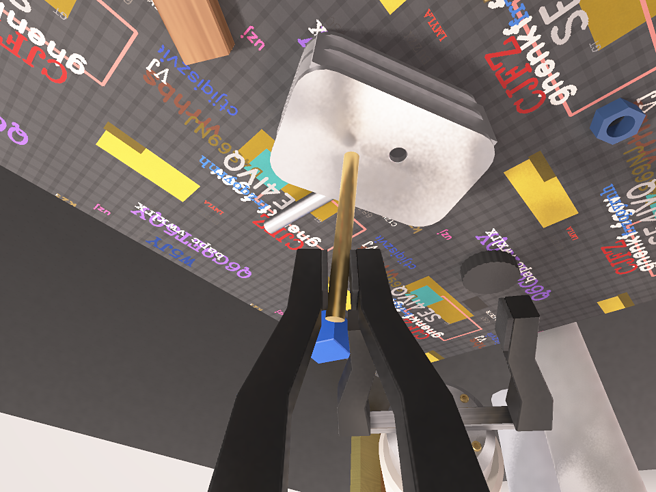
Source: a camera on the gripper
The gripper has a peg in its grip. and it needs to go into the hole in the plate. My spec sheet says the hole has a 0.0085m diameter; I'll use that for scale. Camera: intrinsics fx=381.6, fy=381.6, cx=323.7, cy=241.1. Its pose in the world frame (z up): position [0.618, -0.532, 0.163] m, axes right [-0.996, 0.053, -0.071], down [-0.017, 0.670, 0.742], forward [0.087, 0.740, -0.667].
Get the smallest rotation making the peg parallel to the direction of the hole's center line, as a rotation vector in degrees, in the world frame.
[14, -3, 0]

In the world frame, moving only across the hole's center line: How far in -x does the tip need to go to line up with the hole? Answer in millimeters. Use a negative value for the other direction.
22.4

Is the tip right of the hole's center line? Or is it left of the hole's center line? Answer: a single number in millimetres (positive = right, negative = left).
-22.0

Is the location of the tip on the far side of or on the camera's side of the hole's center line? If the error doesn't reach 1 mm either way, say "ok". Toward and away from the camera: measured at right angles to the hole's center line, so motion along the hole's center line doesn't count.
camera's side

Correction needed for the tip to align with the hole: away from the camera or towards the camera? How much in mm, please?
6.6 mm away

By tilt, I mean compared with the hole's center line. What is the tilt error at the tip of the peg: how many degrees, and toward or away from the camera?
14.0° toward the camera

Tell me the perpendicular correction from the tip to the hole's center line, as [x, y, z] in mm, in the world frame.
[-22.4, 5.0, 0.0]

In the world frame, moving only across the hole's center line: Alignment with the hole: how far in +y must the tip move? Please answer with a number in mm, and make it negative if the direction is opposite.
5.0

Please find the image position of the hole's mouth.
(398, 155)

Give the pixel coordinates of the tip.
(351, 156)

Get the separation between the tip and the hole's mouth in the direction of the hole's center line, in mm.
8.0

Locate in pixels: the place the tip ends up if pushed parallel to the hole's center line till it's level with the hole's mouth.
(351, 146)

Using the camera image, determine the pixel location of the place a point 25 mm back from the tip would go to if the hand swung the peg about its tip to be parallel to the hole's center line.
(350, 191)
